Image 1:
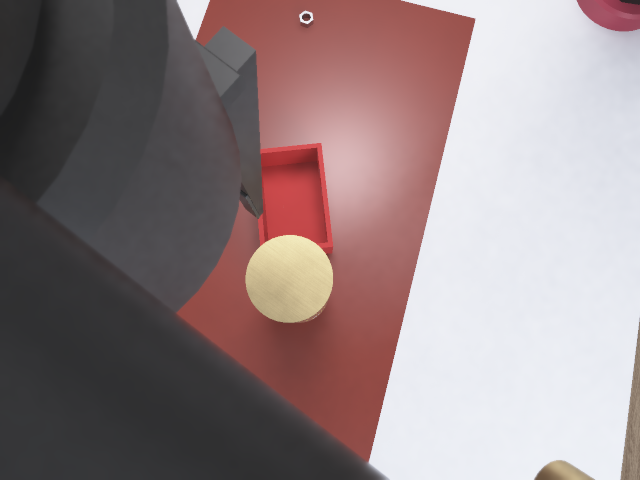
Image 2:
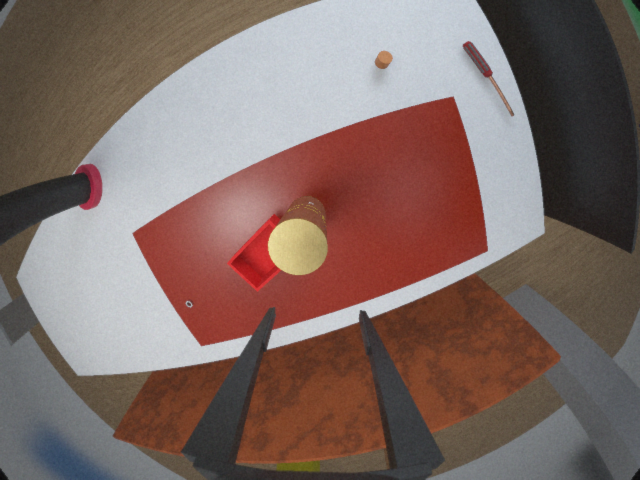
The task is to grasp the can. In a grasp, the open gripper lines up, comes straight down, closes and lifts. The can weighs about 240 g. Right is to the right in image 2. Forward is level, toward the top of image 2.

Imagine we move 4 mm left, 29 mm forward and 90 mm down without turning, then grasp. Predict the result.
A finger hits the can on the way in.
